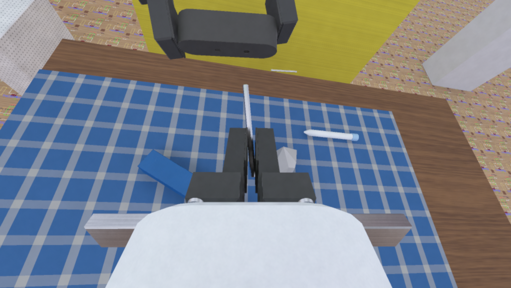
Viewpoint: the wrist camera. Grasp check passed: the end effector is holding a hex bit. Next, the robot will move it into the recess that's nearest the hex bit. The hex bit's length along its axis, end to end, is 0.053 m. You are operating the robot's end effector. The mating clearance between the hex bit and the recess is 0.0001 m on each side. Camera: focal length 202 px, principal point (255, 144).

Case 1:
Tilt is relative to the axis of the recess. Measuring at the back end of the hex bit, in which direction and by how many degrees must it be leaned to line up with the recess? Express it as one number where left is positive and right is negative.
+6°
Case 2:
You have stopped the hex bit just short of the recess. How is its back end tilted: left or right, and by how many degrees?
Right, 6°
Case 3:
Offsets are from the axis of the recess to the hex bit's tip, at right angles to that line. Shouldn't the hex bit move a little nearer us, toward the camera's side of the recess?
Yes
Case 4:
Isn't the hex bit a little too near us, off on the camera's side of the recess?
No
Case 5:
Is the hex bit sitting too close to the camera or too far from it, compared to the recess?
Too far
